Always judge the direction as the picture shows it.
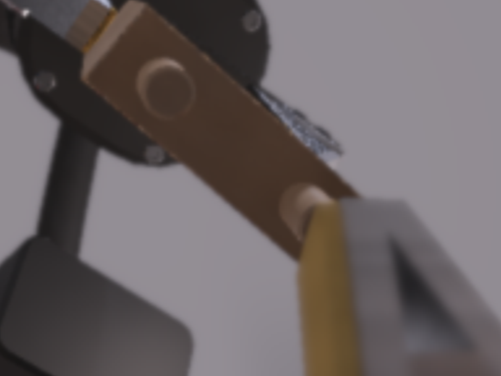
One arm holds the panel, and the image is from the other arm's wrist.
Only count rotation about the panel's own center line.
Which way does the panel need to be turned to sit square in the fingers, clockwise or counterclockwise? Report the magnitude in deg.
Counterclockwise, 6°
